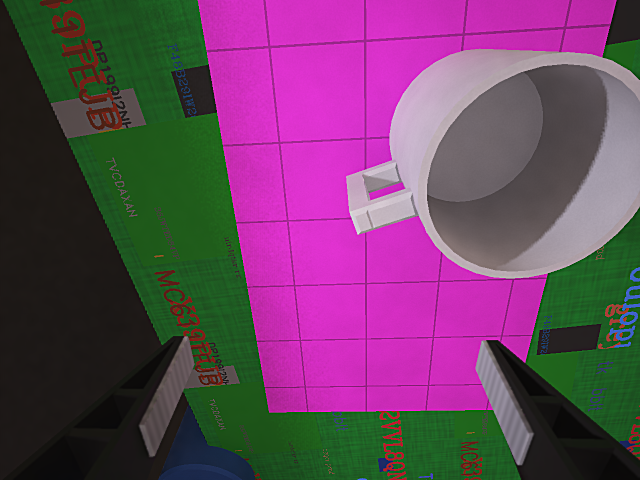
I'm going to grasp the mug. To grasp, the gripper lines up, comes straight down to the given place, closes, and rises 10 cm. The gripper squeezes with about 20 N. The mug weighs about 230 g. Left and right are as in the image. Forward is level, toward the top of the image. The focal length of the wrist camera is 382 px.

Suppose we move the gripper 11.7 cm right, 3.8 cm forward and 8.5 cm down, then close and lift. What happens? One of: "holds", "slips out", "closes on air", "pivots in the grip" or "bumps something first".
holds

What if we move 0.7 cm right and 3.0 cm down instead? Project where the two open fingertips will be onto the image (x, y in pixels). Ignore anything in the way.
(240, 288) and (469, 290)
